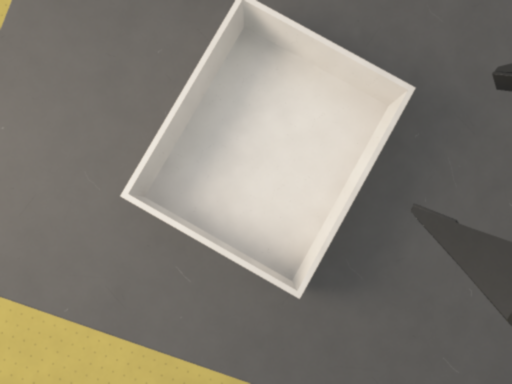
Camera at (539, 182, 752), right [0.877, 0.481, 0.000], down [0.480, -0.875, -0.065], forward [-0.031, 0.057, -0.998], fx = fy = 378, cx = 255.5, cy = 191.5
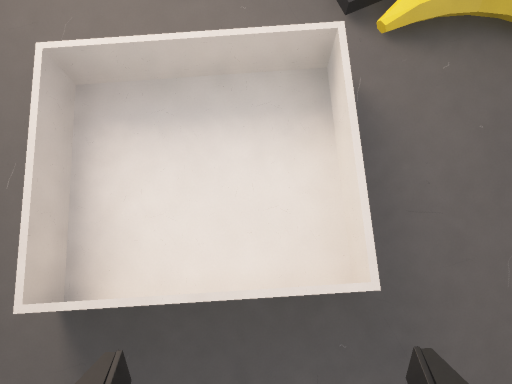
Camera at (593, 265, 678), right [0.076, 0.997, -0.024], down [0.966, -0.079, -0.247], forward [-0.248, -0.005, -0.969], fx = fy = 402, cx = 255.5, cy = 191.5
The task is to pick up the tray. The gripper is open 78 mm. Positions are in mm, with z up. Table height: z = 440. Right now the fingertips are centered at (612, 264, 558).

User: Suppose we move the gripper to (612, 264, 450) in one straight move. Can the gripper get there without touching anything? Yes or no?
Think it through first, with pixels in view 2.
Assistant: Path of the gripper's tip: (267, 363) to (266, 329)
Height above the table: 118 mm to 10 mm
Nothing is in the way.
Answer: Yes

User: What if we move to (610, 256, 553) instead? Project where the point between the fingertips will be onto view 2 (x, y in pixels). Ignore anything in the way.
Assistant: (240, 358)

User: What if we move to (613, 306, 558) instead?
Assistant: (419, 358)
